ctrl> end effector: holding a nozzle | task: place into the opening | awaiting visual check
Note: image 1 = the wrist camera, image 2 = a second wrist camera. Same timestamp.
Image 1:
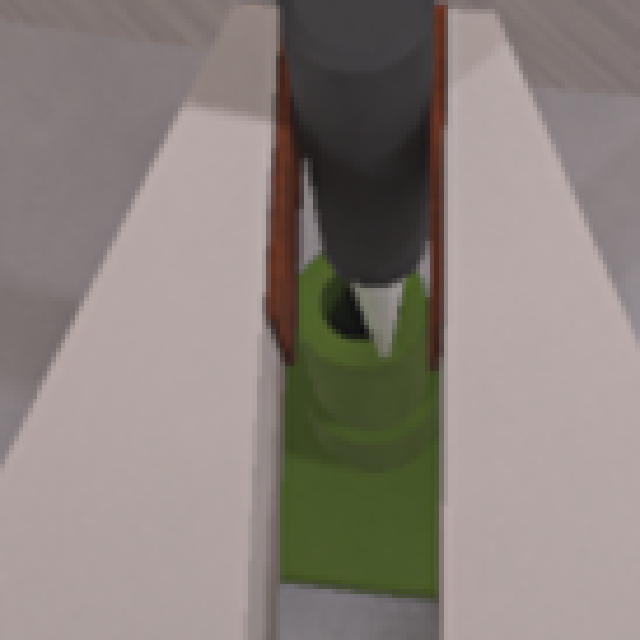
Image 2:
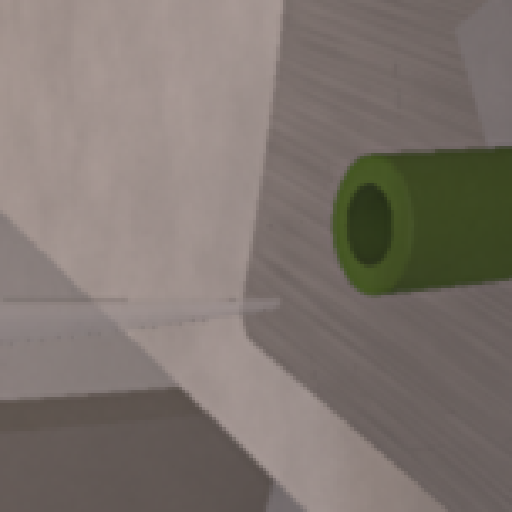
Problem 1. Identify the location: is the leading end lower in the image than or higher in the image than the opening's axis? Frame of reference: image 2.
lower

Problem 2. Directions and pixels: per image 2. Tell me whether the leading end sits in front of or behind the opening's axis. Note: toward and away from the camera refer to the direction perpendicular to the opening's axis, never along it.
in front

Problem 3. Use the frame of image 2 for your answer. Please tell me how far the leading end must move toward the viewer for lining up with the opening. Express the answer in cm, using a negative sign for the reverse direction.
-0.67

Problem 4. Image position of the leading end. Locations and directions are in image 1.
x=383, y=351

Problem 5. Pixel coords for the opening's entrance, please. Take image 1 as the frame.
x=360, y=303

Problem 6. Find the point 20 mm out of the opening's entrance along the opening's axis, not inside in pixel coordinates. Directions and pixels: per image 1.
x=355, y=264

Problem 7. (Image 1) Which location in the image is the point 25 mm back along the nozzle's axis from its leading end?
x=379, y=302

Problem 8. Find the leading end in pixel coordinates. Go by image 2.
x=276, y=303

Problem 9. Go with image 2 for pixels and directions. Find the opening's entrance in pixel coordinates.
x=369, y=225

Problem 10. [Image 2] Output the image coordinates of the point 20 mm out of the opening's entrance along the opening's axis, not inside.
x=231, y=234

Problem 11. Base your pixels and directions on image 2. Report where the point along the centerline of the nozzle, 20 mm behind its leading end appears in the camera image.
x=115, y=316

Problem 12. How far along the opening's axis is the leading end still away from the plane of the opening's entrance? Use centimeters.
1.84 cm

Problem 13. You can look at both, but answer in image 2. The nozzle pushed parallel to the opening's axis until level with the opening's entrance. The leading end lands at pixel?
x=404, y=290

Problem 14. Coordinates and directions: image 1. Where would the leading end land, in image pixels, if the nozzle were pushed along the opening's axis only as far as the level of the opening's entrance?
x=386, y=380
